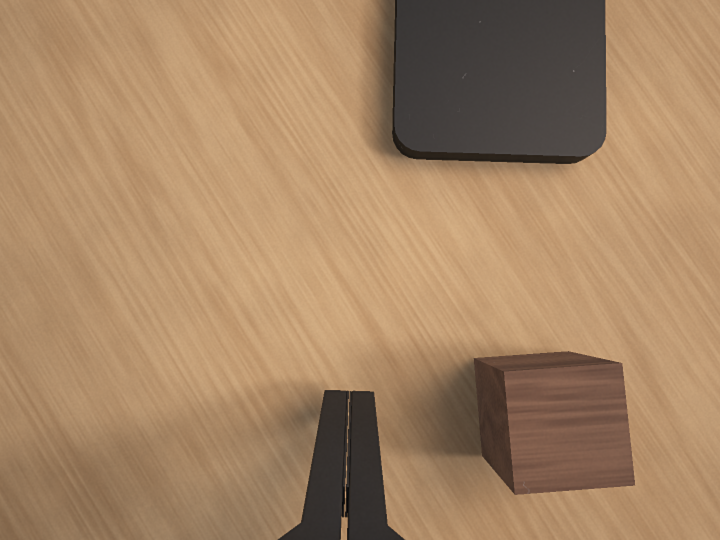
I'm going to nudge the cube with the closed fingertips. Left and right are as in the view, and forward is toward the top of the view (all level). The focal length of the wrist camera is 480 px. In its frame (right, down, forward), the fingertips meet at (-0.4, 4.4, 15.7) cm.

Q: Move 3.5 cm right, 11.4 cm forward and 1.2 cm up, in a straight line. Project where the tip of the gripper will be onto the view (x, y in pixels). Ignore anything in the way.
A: (457, 48)

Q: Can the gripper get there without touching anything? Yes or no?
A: Yes
